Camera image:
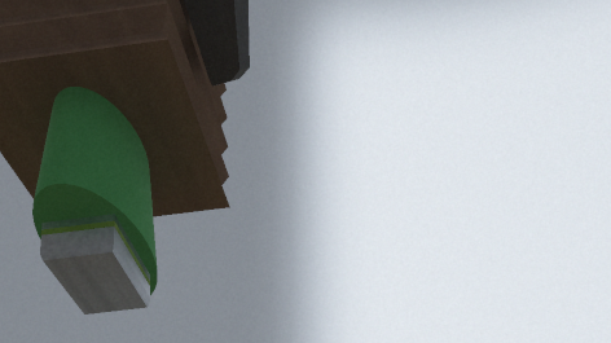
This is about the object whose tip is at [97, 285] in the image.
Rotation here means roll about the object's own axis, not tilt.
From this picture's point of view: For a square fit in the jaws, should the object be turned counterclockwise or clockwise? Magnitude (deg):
Counterclockwise, 11 degrees
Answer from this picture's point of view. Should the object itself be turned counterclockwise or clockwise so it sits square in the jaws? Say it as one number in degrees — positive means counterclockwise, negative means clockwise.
11
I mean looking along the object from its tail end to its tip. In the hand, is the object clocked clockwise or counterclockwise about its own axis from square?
Counterclockwise
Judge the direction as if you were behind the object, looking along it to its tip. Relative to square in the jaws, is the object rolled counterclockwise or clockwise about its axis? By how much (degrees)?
Counterclockwise, 11 degrees
